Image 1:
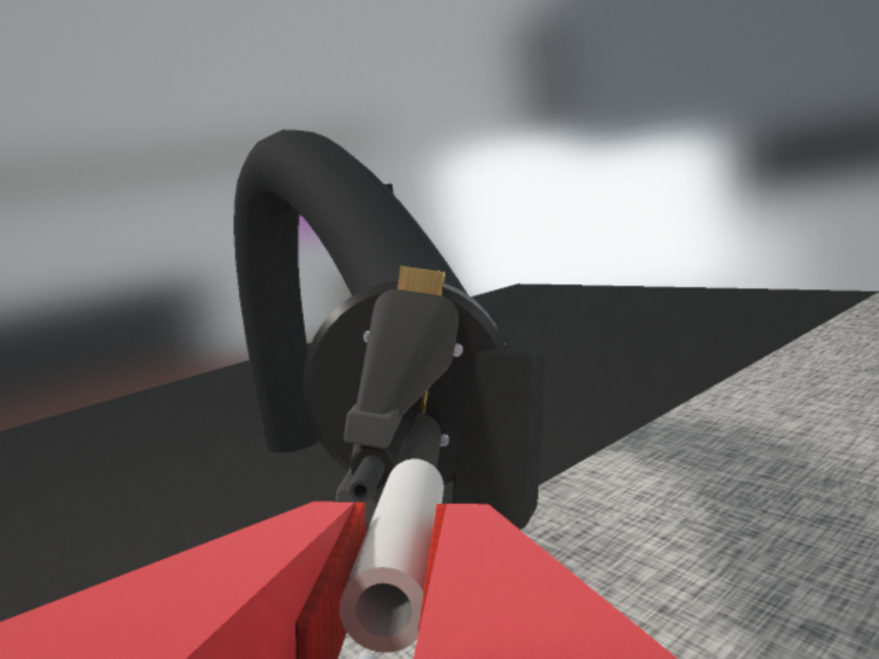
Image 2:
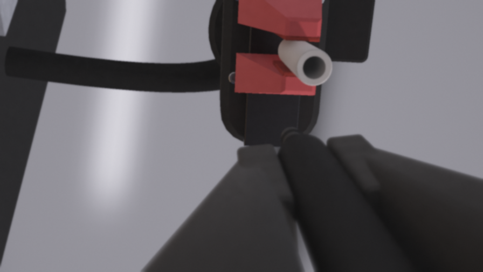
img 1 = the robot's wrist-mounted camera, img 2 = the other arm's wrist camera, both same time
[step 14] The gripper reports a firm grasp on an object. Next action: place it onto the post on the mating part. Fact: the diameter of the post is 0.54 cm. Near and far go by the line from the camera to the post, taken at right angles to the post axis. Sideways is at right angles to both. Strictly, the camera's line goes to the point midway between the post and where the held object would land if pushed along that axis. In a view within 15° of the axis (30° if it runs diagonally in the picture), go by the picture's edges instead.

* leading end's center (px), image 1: [415, 486]
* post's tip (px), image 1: [360, 491]
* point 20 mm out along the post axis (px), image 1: [339, 531]
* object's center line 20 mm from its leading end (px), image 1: [402, 535]
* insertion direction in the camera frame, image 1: [0.05, -0.09, 1.00]
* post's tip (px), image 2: [290, 136]
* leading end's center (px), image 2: [314, 67]
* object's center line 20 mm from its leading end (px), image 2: [301, 58]
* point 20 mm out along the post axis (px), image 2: [279, 115]
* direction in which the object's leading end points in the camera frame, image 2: [0.04, 0.27, -0.96]
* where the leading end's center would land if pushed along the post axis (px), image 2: [331, 80]
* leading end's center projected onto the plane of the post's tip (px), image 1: [424, 452]
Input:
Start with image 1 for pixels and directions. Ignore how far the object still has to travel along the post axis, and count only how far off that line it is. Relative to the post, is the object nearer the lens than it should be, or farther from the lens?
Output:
Nearer
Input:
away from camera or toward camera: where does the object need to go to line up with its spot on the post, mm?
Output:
away from camera, 11.9 mm
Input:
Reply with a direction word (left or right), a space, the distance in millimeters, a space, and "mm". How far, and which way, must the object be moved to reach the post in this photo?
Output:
left 8.9 mm
